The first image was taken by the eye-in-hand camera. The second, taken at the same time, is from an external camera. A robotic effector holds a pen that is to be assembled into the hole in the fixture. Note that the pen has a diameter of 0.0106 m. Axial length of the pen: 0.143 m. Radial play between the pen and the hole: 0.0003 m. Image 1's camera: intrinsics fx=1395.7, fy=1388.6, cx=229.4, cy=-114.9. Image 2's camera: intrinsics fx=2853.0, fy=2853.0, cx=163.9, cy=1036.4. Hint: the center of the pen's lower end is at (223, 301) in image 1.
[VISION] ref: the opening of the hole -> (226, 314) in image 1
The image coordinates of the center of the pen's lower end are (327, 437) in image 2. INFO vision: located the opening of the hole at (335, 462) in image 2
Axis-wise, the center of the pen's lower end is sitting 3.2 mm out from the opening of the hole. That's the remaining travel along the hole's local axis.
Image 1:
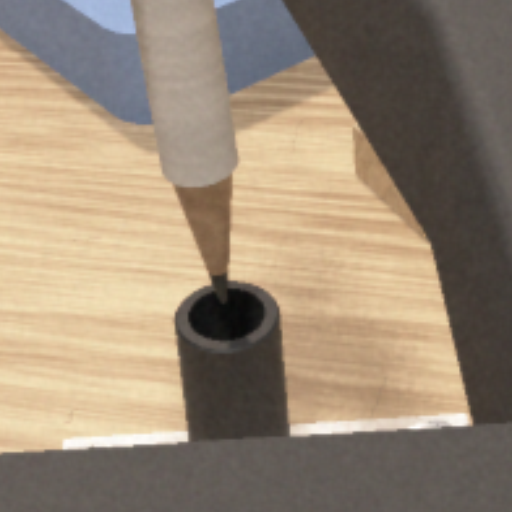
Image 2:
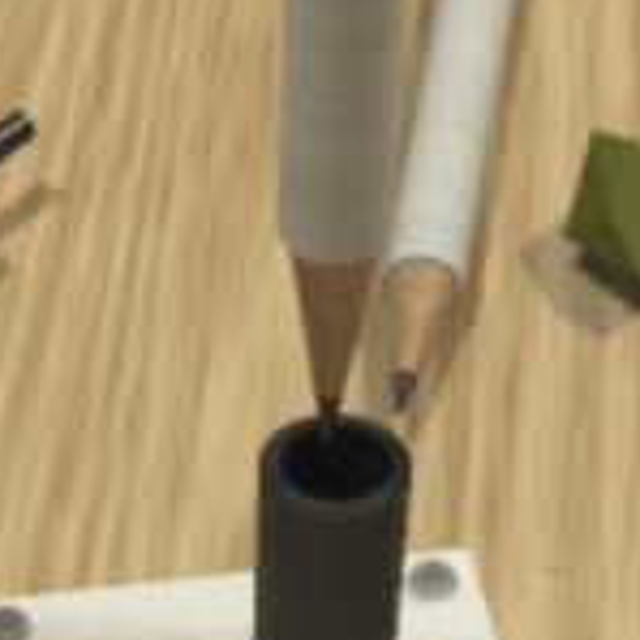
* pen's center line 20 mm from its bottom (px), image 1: (203, 185)
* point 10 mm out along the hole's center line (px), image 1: (220, 257)
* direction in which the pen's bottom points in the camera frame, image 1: [0.13, 0.91, 0.39]
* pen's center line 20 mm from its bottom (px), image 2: (334, 262)
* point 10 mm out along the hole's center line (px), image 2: (340, 382)
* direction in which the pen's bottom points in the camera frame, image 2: [0.01, 0.64, 0.77]
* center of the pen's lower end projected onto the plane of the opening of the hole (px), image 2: (325, 462)
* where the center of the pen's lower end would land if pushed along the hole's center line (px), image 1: (225, 318)
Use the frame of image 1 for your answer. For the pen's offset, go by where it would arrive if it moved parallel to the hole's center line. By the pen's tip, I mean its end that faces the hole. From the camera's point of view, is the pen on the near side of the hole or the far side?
The near side.
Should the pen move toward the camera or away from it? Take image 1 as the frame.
away
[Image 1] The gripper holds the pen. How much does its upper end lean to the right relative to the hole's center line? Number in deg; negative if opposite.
-3
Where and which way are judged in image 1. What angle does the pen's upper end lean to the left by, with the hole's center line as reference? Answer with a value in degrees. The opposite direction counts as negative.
3
